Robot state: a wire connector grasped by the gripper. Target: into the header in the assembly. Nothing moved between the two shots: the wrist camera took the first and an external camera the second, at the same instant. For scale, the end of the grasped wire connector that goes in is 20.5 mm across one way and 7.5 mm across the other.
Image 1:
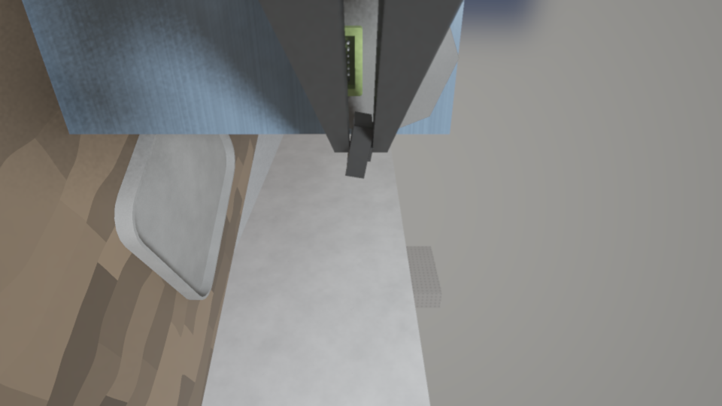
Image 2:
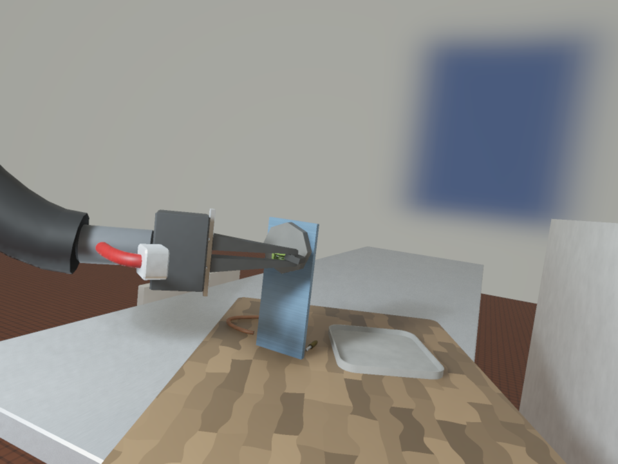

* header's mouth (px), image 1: [345, 63]
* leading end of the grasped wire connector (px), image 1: [359, 134]
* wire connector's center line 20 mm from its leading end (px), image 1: [359, 152]
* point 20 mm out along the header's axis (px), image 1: [343, 72]
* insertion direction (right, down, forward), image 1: [0.00, -0.48, 0.88]
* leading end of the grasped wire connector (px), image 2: [299, 257]
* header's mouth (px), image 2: [280, 257]
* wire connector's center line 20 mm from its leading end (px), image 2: [292, 258]
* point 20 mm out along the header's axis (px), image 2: [272, 259]
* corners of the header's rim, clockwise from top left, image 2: [274, 253], [287, 256], [286, 262], [273, 259]
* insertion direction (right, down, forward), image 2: [0.46, -0.03, 0.89]
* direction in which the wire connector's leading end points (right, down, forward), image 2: [0.43, -0.04, 0.90]
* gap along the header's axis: 1.6 mm
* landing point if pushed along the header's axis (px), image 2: [299, 257]
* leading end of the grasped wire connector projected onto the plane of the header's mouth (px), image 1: [359, 133]
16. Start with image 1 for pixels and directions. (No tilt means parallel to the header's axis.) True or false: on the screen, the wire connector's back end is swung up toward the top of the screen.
False
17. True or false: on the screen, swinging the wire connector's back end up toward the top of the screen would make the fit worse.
False
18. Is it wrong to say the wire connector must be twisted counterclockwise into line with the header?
No
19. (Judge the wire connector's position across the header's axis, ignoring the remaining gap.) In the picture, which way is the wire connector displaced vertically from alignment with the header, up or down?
Down
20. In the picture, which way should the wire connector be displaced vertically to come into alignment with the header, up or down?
Up
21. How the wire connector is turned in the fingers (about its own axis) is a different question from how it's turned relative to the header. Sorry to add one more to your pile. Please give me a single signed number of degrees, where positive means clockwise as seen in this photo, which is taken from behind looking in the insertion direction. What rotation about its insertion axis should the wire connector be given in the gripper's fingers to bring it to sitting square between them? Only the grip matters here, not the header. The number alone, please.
-10
